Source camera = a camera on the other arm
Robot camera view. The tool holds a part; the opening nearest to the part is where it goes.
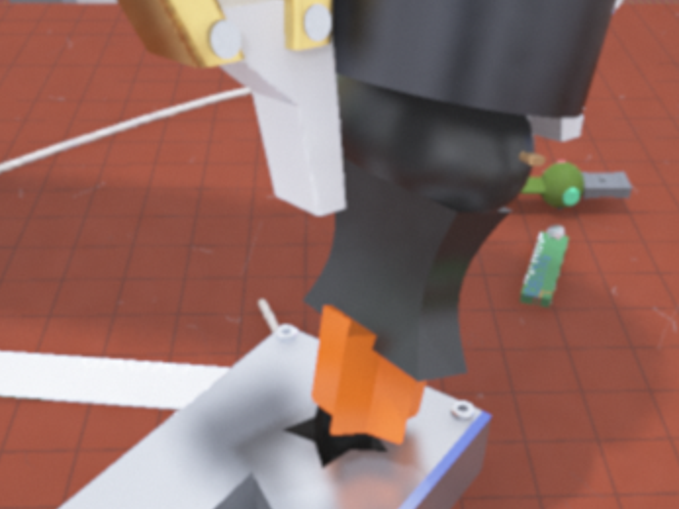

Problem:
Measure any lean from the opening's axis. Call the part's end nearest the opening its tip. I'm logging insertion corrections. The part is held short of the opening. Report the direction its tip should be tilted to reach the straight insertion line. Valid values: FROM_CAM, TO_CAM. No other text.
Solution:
FROM_CAM
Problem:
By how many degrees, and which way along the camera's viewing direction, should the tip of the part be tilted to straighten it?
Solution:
14° away from the camera
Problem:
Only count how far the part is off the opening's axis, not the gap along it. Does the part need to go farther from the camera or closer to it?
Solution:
Farther from the camera, by 1.5 mm.
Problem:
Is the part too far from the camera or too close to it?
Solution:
Too close to the camera, by 1.5 mm.
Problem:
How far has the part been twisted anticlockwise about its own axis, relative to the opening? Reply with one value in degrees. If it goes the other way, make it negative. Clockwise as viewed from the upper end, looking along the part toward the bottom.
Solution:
-21
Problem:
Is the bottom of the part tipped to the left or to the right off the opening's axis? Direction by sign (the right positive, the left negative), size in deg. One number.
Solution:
-9
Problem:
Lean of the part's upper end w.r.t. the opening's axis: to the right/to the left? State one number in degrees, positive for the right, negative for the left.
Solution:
+9
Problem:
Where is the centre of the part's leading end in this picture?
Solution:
(365, 417)
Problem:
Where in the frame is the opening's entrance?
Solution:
(339, 428)
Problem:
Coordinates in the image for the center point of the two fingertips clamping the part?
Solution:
(436, 163)
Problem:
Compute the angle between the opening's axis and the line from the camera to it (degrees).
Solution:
47
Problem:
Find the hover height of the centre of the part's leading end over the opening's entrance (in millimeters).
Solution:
5.2
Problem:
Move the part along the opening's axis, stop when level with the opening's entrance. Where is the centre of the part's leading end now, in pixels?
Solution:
(364, 433)
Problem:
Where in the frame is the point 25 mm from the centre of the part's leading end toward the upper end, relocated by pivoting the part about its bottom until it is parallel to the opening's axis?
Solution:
(366, 326)
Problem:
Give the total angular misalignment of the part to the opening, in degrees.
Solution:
17
